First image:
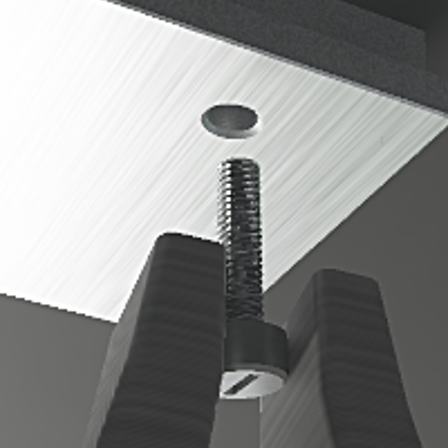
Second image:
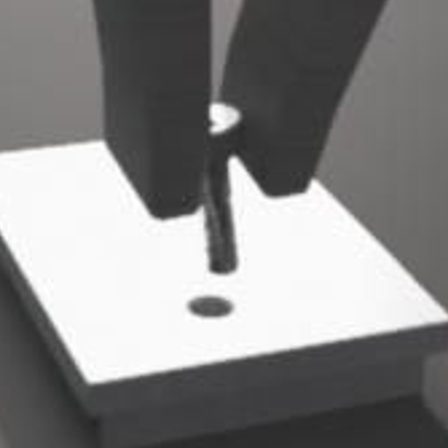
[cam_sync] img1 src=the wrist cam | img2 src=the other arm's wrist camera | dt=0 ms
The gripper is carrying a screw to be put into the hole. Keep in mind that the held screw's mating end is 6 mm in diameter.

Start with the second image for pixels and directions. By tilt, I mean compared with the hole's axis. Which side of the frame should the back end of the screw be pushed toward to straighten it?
Right
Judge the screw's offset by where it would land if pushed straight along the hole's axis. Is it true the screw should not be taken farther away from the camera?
No
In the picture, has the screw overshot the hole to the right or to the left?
It has overshot to the right.
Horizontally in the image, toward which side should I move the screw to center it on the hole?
The left.
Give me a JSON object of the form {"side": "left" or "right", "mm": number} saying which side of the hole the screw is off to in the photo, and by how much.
{"side": "right", "mm": 2.0}
